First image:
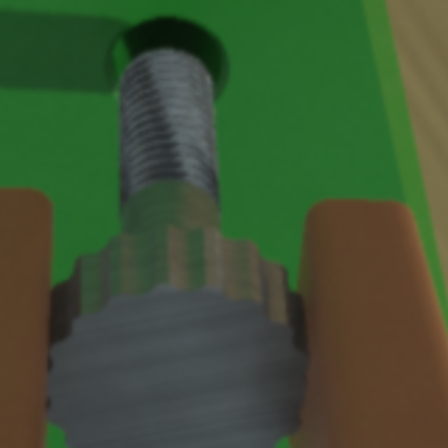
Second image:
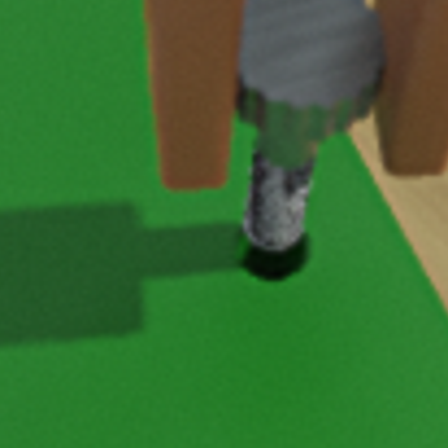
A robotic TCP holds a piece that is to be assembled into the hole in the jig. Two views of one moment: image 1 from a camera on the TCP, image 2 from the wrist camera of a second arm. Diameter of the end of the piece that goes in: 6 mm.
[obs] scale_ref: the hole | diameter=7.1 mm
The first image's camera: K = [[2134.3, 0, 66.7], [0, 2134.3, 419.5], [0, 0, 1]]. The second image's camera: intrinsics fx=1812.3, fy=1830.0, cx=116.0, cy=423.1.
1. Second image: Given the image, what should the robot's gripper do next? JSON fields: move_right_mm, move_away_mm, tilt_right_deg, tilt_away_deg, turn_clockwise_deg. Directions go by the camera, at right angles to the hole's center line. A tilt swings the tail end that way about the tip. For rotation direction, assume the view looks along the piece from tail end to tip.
{"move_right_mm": 0.1, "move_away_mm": -0.7, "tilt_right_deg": -4, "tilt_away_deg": -1, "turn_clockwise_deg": 0}
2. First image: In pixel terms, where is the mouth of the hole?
x=166, y=68
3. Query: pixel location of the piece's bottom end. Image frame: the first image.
x=165, y=86
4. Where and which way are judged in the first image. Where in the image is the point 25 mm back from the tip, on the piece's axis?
x=174, y=344
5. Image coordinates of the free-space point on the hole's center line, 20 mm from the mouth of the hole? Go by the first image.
x=151, y=260
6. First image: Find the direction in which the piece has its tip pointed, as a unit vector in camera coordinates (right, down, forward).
[0.01, -0.67, 0.74]
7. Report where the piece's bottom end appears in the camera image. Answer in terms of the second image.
x=272, y=225
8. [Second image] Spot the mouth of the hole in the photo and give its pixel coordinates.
x=271, y=248
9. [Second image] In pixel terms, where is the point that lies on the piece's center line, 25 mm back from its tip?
x=300, y=66
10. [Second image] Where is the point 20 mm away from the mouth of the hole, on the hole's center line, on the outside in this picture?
x=279, y=130
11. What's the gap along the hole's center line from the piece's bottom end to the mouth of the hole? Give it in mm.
3 mm
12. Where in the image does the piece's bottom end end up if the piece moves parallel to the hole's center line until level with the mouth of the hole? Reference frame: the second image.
x=271, y=242
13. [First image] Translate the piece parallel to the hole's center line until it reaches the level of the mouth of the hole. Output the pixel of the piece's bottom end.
x=167, y=59
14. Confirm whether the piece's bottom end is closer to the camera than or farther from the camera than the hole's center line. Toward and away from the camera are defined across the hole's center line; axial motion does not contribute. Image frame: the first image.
closer
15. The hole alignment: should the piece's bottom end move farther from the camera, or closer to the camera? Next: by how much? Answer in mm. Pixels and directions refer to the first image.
farther, 1 mm
